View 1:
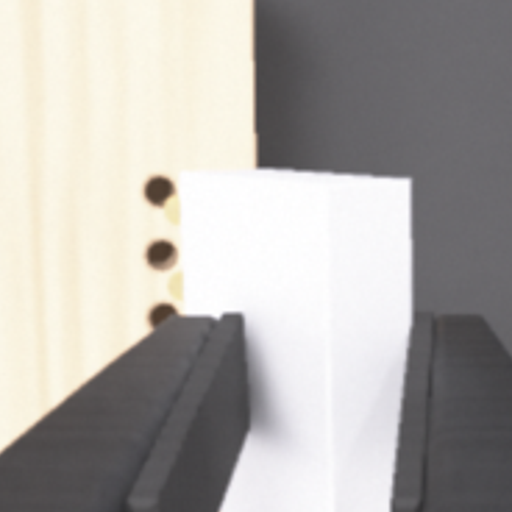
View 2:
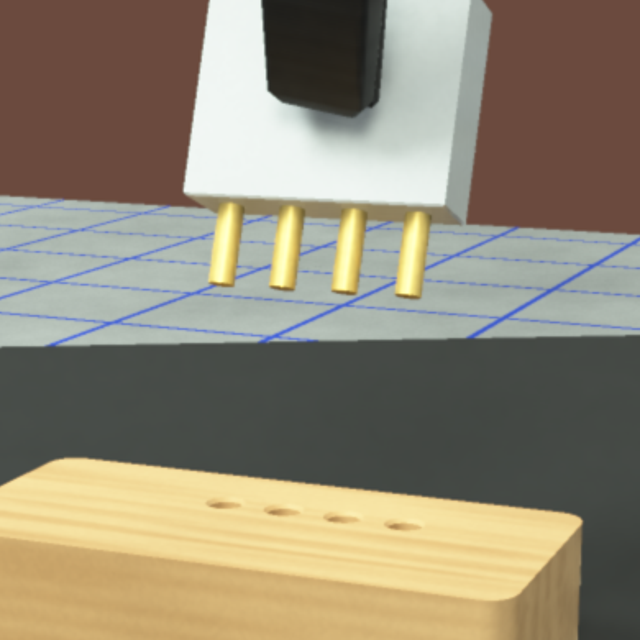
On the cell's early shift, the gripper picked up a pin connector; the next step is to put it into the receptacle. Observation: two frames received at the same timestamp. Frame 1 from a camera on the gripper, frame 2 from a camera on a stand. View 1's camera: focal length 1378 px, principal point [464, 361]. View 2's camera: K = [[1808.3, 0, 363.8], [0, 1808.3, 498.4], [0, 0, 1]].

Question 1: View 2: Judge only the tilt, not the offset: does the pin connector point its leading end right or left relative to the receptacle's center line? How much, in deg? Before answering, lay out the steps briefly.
Leading end at [312, 290]
20 mm back along its center line: [334, 127]
If it were straight, that would be at [312, 120]
The difference has a component of 22.6 px right
At about 8.46 px/mm, that's 22.6 / 8.46 = 2.7 mm
Its tail end leans asin(2.7 / 20) = 8° that way, so its leading end points left
Answer: 8° left

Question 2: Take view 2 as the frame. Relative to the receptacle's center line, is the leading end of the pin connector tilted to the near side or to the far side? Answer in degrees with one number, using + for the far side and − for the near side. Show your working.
If it were straight, the pin connector would be seen about 80° from end-on
It's seen about 100° from end-on
Its tail end leans 100 - 80 = 20° to the far side, so its leading end points to the near side
Answer: -20

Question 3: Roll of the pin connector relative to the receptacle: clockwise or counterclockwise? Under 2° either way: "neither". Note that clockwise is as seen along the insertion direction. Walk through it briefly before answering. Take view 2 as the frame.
Across its leading end, its midline runs from [211, 283] to [419, 297]
Matched to the receptacle, that would run from [211, 284] to [418, 296]
So it's rolled about 1° counterclockwise
Answer: neither
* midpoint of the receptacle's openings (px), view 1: [164, 287]
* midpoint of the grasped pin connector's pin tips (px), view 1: [182, 322]
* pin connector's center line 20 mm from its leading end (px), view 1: [277, 348]
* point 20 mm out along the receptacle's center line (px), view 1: [176, 311]
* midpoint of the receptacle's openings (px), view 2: [313, 513]
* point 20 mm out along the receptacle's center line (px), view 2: [312, 355]
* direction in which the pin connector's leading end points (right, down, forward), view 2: [-0.13, 0.99, -0.07]
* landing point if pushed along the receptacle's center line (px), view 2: [313, 513]
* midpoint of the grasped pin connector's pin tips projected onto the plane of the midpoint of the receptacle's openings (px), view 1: [164, 288]
